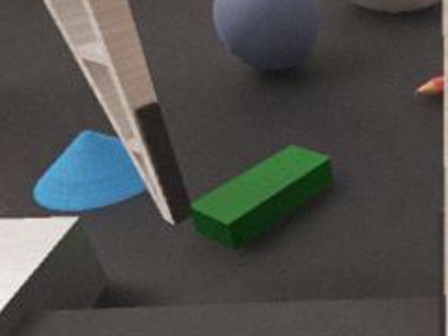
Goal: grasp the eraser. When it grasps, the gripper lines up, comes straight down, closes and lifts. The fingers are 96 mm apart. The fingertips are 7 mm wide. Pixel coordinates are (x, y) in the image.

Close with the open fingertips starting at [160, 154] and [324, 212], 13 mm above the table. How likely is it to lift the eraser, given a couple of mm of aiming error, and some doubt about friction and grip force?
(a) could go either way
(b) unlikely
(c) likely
a
